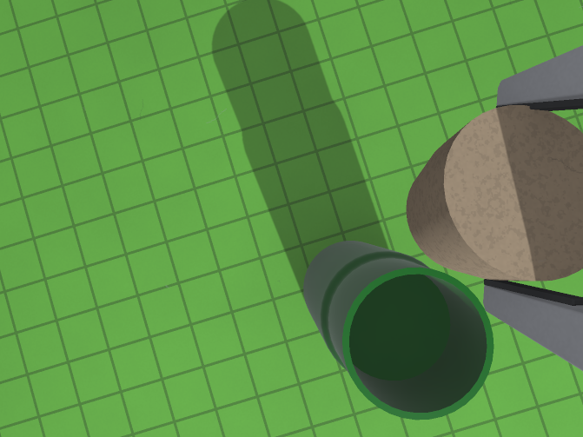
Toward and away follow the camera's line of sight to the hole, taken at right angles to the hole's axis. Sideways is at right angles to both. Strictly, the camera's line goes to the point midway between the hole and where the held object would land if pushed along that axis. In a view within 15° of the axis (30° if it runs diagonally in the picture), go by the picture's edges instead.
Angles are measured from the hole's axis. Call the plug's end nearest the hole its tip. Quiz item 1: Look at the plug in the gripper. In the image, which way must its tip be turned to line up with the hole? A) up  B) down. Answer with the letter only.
A

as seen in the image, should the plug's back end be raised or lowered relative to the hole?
it should be lowered.

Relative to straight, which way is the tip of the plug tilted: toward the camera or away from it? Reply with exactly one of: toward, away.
toward

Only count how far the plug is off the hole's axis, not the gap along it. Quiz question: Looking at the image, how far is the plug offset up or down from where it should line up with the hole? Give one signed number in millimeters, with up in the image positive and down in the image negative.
+31 mm
